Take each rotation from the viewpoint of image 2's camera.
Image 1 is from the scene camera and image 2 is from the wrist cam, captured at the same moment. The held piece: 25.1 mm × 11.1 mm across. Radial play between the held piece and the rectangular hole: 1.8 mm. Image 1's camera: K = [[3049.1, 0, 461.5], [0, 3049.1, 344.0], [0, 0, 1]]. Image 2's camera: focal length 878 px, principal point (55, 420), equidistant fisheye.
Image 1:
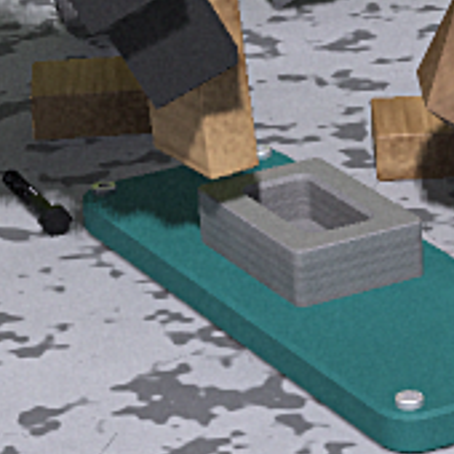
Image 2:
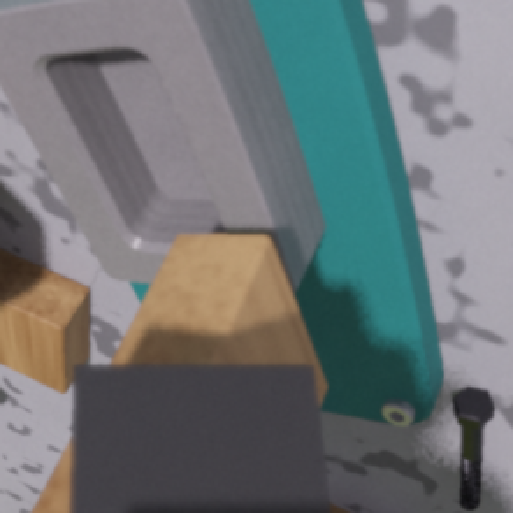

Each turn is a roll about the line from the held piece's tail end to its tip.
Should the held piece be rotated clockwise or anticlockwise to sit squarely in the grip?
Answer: clockwise
